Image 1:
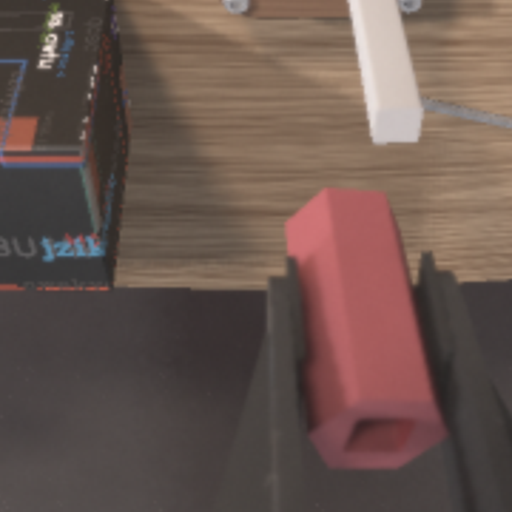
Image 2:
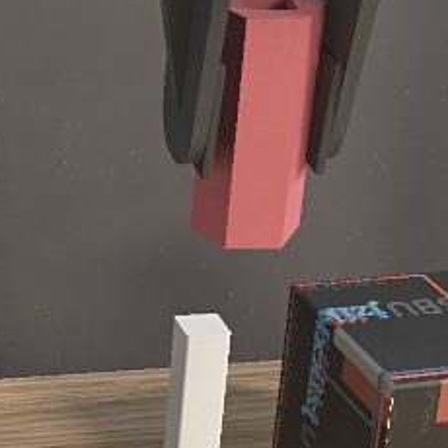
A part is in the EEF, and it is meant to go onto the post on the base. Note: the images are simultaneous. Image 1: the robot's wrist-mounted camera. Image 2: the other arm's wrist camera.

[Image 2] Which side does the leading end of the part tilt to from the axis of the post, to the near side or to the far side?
Far side

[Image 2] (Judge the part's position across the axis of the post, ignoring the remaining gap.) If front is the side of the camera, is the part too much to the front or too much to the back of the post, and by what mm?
Too much to the back, 10.0 mm.

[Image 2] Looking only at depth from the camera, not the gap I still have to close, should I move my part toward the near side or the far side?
Toward the near side.

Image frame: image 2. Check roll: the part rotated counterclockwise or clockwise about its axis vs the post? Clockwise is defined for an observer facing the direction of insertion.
Clockwise

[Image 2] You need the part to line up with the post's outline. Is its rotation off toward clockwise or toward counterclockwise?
It's off toward clockwise.

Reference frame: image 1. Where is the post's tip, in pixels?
[397, 125]

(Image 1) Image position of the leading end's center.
[343, 225]

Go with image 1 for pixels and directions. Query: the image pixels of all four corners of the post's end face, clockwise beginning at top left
[376, 108], [423, 107], [417, 142], [372, 143]

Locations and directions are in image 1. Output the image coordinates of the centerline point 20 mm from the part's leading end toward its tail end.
[363, 343]

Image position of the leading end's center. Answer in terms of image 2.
[244, 227]

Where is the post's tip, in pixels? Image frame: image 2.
[202, 324]

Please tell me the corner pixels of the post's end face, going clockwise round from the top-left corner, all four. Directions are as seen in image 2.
[173, 316], [217, 313], [231, 333], [187, 336]

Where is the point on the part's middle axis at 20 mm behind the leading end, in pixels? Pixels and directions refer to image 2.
[257, 95]

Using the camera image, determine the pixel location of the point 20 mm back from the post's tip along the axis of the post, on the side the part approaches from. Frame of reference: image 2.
[214, 189]

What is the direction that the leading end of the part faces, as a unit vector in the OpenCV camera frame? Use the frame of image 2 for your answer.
[-0.05, 0.87, 0.50]

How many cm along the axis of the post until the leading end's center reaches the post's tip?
1.09 cm

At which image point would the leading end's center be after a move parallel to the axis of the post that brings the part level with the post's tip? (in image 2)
[237, 297]

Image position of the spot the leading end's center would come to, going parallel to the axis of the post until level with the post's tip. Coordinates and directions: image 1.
[336, 167]
